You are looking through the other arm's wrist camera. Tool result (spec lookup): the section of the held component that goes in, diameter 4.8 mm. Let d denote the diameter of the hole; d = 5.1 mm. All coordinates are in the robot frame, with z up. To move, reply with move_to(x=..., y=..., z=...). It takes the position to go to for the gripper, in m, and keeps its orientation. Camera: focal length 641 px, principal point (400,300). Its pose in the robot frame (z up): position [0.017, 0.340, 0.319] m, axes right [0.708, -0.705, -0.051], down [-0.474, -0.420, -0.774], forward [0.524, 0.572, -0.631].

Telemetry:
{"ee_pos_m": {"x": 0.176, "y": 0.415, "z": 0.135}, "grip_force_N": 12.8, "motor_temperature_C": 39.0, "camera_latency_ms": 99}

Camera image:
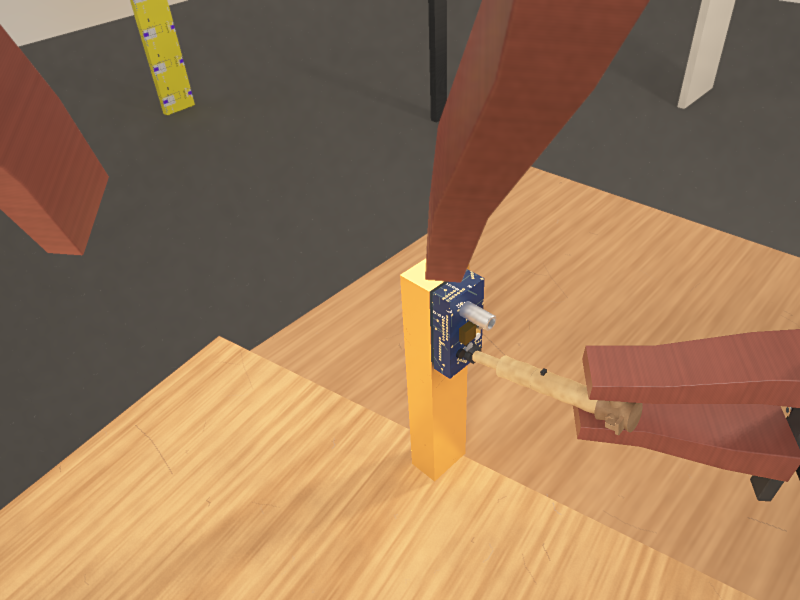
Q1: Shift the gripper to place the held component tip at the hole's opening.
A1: move_to(x=0.190, y=0.418, z=0.143)
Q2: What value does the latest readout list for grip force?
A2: 12.8 N
